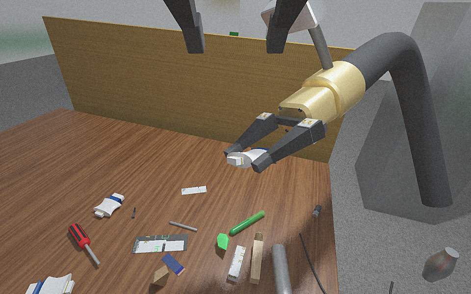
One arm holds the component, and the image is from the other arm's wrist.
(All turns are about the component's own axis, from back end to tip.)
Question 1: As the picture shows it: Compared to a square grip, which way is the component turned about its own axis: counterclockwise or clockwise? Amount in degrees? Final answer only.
counterclockwise, 8°
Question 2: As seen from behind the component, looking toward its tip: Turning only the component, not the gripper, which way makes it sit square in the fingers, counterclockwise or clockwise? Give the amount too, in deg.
counterclockwise, 8°
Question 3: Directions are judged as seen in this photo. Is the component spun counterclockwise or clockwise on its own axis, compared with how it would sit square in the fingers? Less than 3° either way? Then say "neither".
counterclockwise
